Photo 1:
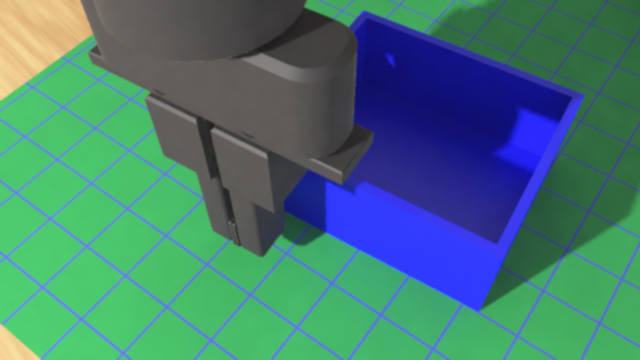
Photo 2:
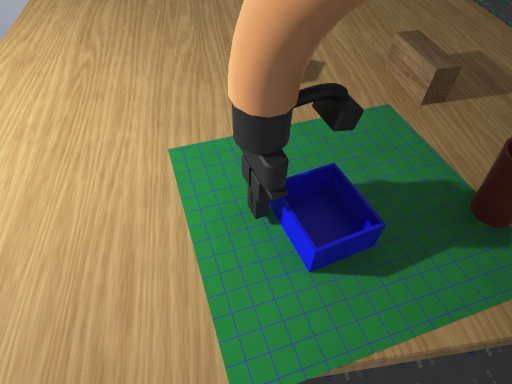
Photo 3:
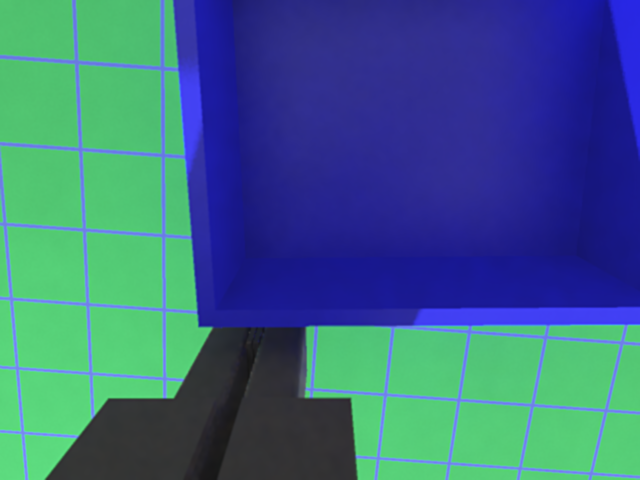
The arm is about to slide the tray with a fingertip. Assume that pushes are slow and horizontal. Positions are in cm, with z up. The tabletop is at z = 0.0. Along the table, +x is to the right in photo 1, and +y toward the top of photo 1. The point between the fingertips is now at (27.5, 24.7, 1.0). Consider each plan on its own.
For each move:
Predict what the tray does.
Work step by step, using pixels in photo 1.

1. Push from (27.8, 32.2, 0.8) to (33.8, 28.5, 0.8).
Center of mass: (415, 157)
Path: (265, 103) to (390, 161)
Looking along the push, its line passes 0.1 cm right of the center of mass.
That leaves almost no lever to turn it.
Answer: It slides along with almost no turn.

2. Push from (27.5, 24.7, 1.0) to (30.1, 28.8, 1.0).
Center of mass: (415, 157)
Path: (249, 229) to (310, 152)
Looking along the push, its line passes 4.4 cm left of the center of mass.
Pushing on the left turns it clockwise.
Answer: It slides, and turns clockwise by about 20° (seen from above).
